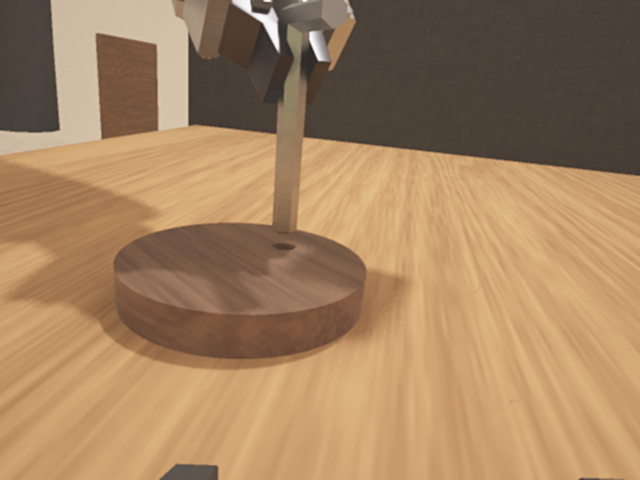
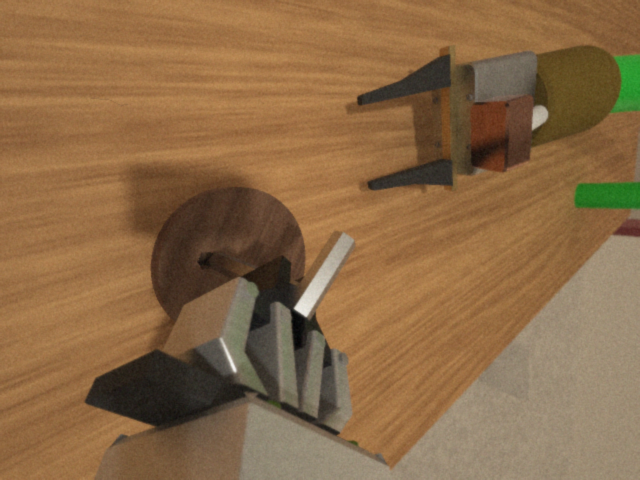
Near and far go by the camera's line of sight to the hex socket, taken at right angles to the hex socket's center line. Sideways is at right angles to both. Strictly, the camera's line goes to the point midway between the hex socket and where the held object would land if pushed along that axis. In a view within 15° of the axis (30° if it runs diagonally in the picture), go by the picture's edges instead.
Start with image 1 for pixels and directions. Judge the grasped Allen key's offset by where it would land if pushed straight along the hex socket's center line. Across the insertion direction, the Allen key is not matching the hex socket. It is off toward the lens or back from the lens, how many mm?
Toward the lens, 3 mm.

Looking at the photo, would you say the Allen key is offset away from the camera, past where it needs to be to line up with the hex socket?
No
